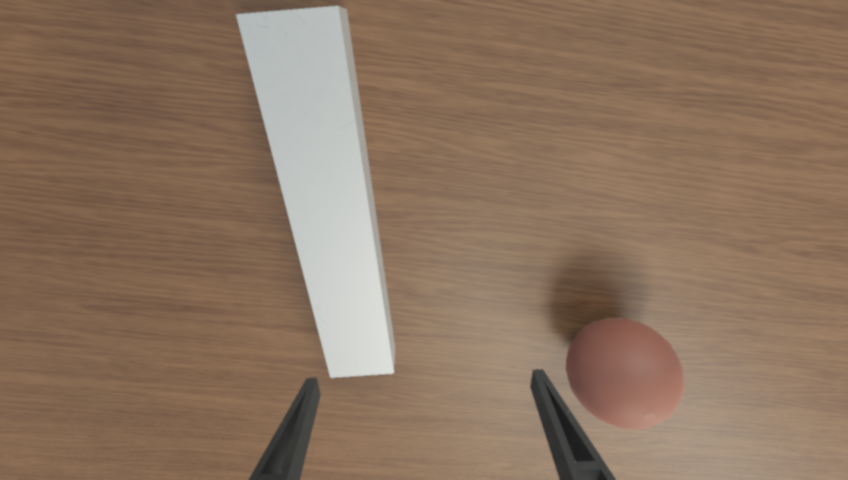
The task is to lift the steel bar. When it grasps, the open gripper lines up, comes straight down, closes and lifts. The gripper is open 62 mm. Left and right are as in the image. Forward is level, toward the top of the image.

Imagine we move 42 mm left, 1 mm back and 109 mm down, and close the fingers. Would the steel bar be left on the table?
No.
